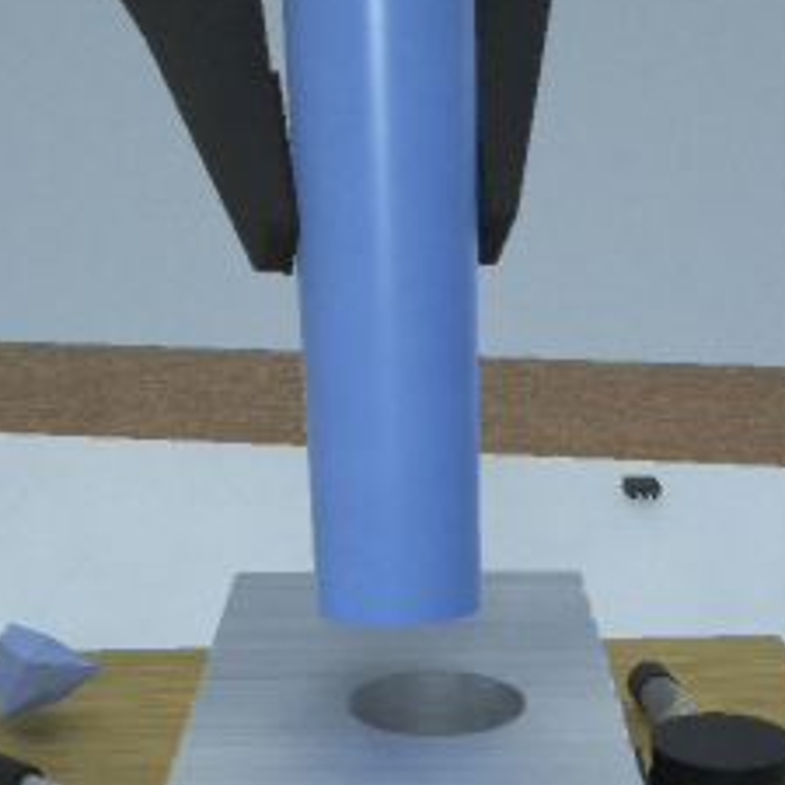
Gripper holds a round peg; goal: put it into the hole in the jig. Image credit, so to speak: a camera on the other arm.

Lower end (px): (398, 608)
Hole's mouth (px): (436, 701)
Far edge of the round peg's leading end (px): (399, 593)
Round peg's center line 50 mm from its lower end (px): (387, 254)
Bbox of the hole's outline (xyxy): [346, 670, 525, 736]
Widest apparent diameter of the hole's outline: 179 px
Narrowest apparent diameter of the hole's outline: 66 px
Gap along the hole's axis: 8 mm
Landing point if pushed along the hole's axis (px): (399, 660)
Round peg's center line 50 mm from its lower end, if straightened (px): (394, 256)

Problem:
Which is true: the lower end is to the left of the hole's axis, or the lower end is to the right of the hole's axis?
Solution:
Left

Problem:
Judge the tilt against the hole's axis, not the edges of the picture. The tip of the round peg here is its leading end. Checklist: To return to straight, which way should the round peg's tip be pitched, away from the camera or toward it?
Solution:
The tip should be pitched 7° away from the camera.

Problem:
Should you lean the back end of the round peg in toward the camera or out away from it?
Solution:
toward

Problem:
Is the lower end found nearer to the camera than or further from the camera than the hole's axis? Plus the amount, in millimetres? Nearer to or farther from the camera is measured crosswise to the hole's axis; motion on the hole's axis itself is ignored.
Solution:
Further, 18 mm

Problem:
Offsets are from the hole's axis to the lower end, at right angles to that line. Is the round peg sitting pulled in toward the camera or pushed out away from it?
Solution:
Pushed out away from the camera, 18 mm.

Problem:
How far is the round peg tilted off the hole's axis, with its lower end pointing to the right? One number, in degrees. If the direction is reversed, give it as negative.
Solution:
1

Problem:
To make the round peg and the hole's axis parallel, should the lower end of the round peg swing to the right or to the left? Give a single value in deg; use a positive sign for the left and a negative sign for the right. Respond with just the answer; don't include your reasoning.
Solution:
1
